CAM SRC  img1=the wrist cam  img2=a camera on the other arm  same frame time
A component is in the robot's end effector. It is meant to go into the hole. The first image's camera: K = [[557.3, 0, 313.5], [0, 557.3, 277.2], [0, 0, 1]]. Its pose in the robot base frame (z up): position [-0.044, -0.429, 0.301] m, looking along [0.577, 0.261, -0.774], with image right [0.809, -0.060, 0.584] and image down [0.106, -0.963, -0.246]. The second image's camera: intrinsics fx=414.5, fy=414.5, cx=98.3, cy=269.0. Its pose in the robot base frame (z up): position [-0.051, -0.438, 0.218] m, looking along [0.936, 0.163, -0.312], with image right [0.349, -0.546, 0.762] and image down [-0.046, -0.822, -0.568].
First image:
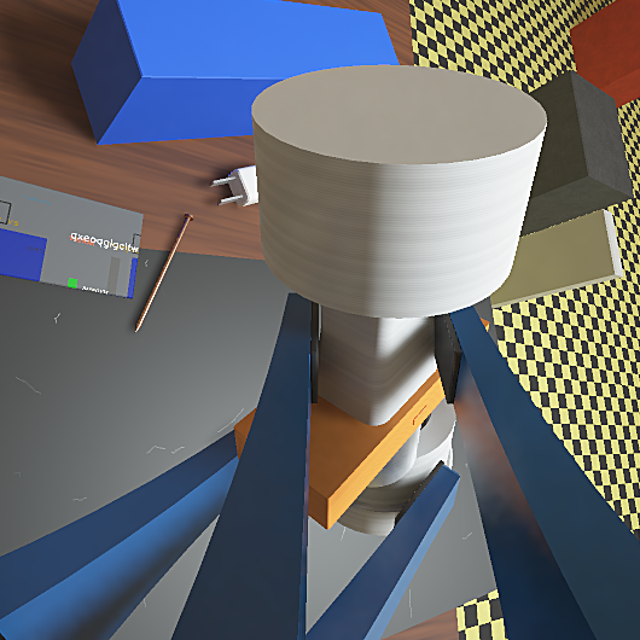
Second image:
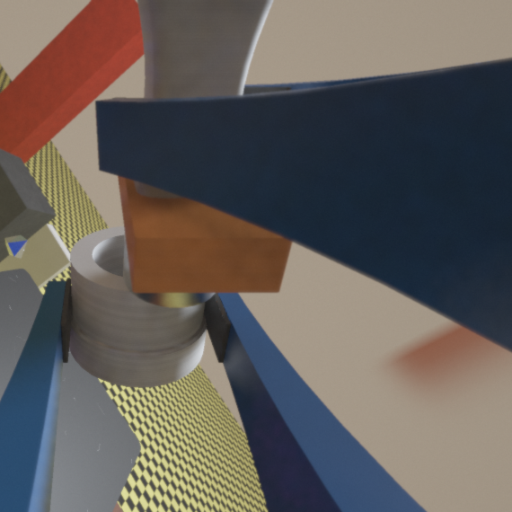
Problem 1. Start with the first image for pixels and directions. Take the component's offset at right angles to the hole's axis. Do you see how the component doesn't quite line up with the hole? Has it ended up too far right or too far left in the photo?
It's ended up too far left.
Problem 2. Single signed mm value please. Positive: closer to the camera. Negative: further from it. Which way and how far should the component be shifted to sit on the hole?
-15
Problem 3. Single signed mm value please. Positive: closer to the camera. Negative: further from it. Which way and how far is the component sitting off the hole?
15
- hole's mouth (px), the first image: [382, 400]
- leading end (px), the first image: [368, 447]
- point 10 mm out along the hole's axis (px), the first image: [385, 372]
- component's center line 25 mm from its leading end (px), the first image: [374, 370]
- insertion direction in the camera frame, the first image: [0.01, 0.81, 0.59]
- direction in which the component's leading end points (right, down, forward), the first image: [0.01, 0.81, 0.59]
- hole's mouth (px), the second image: [139, 254]
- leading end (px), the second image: [169, 281]
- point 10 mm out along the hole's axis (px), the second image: [141, 219]
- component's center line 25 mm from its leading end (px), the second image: [180, 177]
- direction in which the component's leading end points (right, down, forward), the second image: [0.00, 0.86, 0.50]
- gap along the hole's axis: 0 mm
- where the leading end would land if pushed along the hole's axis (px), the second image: [169, 282]
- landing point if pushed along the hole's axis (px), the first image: [368, 447]
